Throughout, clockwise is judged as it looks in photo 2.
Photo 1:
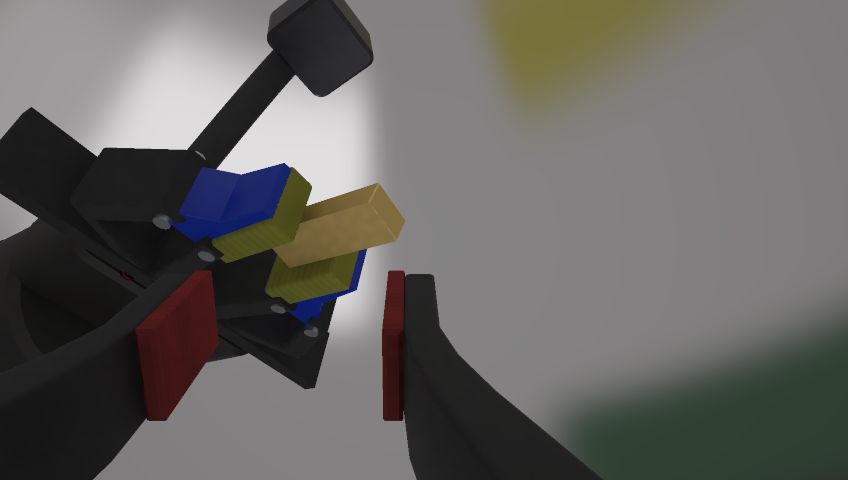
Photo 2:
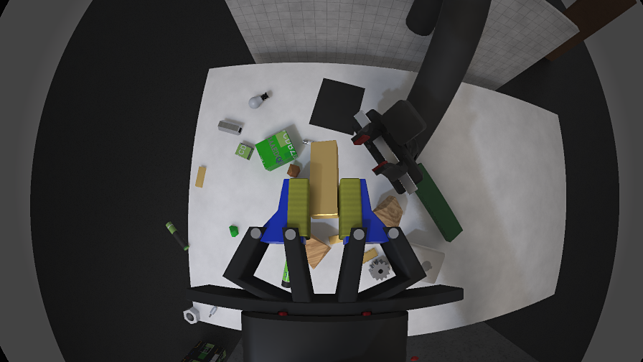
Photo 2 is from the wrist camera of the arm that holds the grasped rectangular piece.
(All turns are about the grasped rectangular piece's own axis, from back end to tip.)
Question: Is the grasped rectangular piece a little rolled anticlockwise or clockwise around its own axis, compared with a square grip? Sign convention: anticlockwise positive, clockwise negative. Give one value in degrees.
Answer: 10
